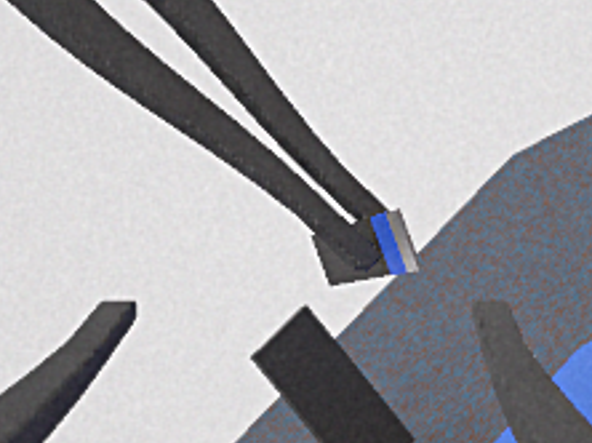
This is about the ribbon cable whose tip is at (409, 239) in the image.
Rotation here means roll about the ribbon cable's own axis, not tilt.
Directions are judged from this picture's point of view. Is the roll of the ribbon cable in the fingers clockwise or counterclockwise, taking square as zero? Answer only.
Clockwise
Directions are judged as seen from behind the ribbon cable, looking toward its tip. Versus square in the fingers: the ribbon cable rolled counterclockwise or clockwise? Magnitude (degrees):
18° counterclockwise
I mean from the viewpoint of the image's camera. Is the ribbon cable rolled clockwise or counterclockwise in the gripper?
Clockwise
